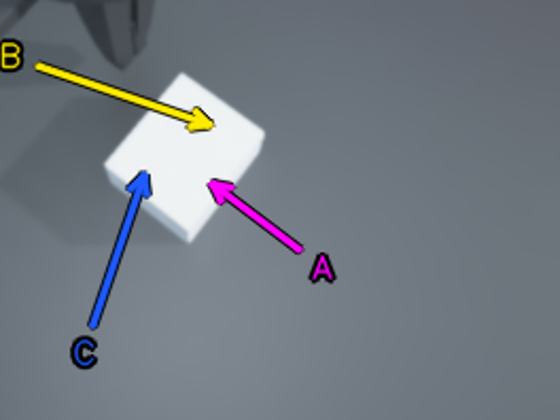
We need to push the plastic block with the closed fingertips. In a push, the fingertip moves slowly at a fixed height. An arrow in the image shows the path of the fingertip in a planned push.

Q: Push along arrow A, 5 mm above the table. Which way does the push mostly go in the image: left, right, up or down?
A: left

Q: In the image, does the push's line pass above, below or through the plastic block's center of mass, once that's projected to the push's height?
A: Through it

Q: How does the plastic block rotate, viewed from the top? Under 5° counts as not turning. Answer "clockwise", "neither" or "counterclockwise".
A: neither
